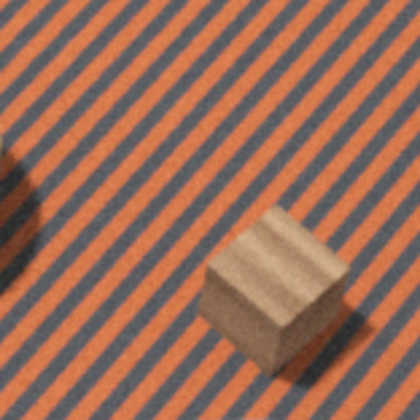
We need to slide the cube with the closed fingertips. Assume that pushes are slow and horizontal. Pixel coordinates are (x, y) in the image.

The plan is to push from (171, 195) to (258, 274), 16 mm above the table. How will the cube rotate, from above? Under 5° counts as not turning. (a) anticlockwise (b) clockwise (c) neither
c
